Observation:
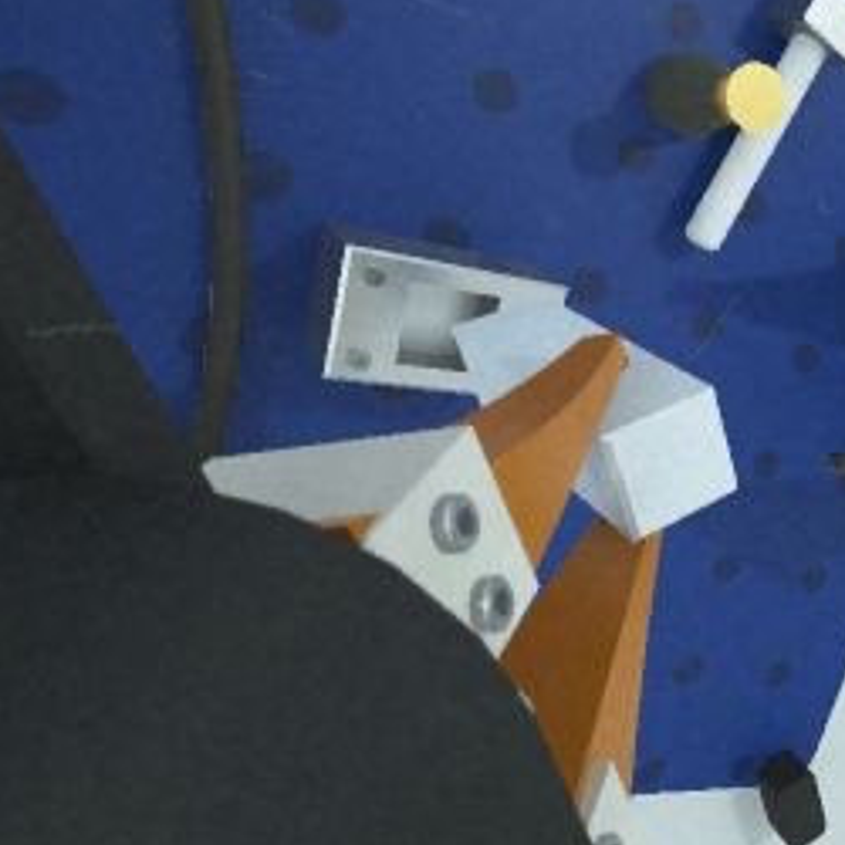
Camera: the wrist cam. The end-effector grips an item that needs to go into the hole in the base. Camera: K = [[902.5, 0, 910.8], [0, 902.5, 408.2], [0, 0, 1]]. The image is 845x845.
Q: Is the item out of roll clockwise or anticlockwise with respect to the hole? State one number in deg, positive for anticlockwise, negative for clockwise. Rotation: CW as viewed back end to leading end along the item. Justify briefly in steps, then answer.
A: Across its leading end, its midline runs from [471, 366] to [551, 337]
Matched to the hole, that would run from [469, 346] to [552, 357]
So it's rolled about 29° anticlockwise
Final answer: 29

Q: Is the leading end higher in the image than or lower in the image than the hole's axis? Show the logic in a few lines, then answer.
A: Leading end at [512, 352], hole at [449, 329]
Gap along the axis ≈ 46.9 mm
Pushed straight in, it lands at [452, 302]
Its miss has a component of 26.9 px toward the top of the picture
Scale that way ≈ 4.39 px/mm
Offset = 26.9 / 4.39 = 6.1 mm
Final answer: higher

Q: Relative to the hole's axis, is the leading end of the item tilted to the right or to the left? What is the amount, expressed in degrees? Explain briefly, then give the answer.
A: Leading end at [512, 352]
50 mm back along its center line: [633, 436]
If it were straight, that would be at [610, 434]
The difference has a component of 23.0 px to the right
At about 6.84 px/mm, that's 23.0 / 6.84 = 3.4 mm
Its back end leans asin(3.4 / 50) = 4° that way, so its leading end points to the left
Final answer: 4° left

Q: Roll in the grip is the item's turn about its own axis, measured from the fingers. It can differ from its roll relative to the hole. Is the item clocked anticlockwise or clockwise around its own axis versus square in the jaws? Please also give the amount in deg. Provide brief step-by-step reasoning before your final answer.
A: Across its leading end, its midline runs from [471, 366] to [551, 337]
Square in the fingers, that would run from [471, 367] to [551, 337]
So it's rolled about 0°
Final answer: 0°

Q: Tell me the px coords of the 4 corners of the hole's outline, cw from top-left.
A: [410, 281], [500, 297], [485, 374], [395, 363]

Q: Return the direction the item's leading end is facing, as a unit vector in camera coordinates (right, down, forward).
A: [-0.66, -0.29, 0.69]

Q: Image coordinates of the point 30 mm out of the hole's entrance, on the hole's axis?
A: [484, 362]

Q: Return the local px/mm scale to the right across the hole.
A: 4.9

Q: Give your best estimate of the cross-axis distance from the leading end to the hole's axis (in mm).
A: 6.4
